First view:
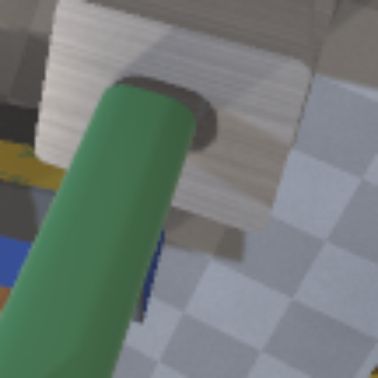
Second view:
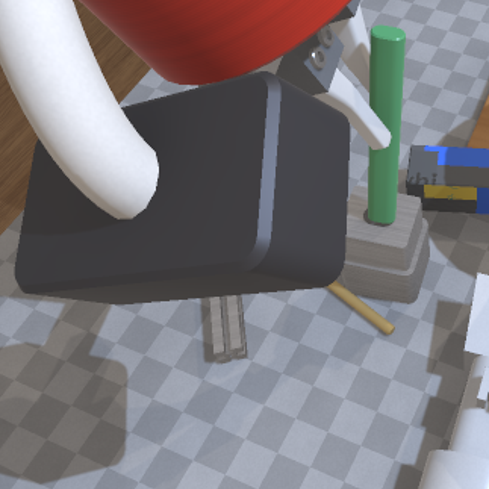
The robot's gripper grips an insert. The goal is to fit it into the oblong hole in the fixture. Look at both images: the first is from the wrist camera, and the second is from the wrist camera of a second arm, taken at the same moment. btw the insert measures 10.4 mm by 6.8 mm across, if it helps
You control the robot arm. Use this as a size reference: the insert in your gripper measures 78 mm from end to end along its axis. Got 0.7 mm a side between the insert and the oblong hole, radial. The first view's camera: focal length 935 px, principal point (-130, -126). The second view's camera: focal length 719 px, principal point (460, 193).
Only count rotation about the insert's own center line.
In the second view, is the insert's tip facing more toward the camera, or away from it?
away
